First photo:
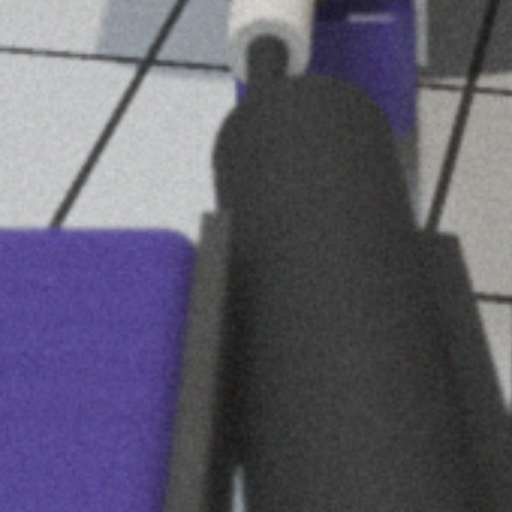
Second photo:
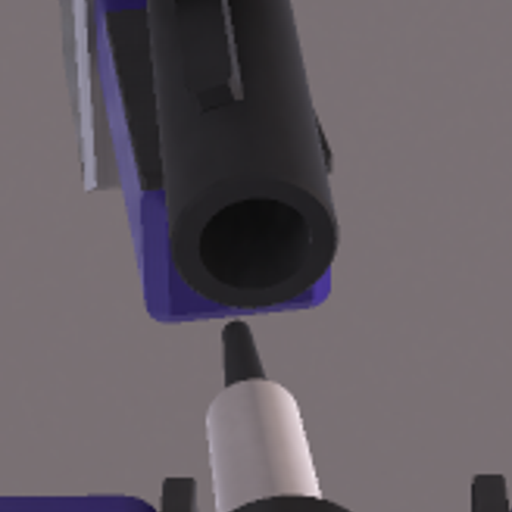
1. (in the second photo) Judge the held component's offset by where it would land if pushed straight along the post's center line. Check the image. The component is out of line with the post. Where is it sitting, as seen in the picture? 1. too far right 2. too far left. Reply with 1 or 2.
1

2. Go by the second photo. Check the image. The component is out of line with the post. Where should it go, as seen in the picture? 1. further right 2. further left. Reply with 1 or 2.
2

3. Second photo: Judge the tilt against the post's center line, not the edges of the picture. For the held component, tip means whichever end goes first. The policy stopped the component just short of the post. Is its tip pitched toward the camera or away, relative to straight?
Its tip is pitched away from the camera.

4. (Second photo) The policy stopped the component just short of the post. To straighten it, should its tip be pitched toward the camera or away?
Its tip should be pitched toward the camera.

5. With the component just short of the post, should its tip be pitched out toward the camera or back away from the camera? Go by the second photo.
Out toward the camera

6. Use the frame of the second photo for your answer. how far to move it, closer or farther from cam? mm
farther, 2.5 mm

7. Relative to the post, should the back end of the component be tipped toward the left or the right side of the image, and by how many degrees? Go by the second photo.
Toward the left side, 2 degrees

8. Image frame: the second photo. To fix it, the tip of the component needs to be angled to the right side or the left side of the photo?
It needs to be angled to the right side.
